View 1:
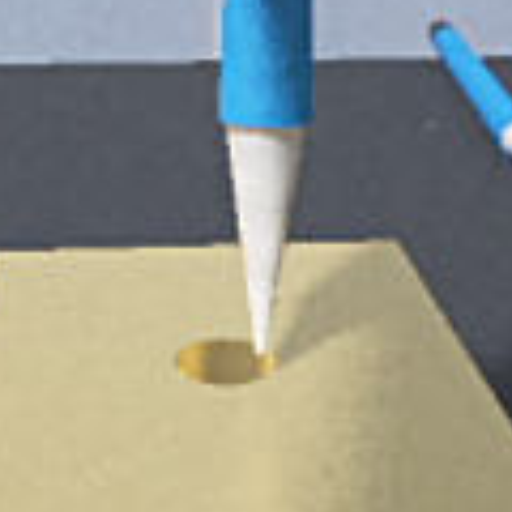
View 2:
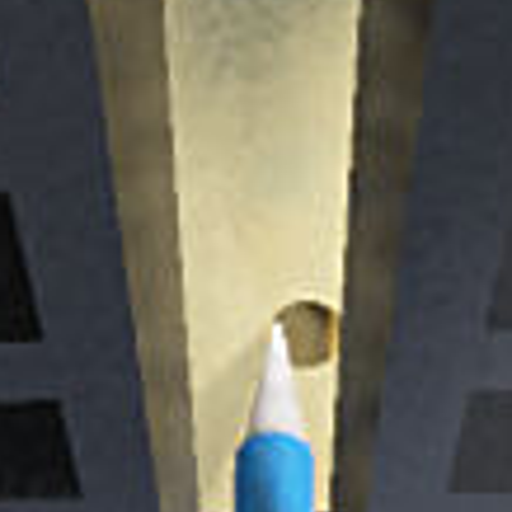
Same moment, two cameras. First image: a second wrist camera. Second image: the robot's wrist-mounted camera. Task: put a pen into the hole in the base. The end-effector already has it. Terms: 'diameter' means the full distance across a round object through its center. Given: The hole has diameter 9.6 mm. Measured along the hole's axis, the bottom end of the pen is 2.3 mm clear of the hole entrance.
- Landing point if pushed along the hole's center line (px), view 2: (276, 315)
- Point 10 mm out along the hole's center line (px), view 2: (306, 388)
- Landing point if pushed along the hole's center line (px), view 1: (261, 376)
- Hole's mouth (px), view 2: (305, 335)
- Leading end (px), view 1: (261, 350)
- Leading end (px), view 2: (276, 327)
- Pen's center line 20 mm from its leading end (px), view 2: (273, 458)
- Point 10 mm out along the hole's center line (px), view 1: (225, 250)
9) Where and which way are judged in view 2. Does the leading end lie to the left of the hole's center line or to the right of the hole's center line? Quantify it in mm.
Left, 3 mm
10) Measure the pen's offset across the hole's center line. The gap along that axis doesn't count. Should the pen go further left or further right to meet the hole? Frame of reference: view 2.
right
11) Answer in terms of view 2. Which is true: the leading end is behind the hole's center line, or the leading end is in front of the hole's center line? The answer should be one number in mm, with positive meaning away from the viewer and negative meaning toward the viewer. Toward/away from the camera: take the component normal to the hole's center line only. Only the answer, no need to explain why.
-3
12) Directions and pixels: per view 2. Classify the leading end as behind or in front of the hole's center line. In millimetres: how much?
In front, 3 mm
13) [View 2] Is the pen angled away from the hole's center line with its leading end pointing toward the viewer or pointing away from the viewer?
Toward
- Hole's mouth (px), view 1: (224, 361)
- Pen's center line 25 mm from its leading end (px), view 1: (266, 66)
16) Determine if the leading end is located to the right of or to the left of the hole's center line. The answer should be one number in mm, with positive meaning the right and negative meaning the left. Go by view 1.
3
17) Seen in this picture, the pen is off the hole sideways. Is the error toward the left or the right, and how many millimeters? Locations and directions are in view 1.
Toward the right, 3 mm
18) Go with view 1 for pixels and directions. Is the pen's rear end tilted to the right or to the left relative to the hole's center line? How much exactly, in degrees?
Right, 1°
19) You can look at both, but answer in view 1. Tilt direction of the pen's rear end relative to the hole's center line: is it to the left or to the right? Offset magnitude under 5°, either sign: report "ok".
ok
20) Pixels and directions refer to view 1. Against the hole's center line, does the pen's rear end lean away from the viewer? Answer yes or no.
Yes
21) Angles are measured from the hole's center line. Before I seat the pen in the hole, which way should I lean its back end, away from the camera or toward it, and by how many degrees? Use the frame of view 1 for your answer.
Toward the camera, by 8 degrees.
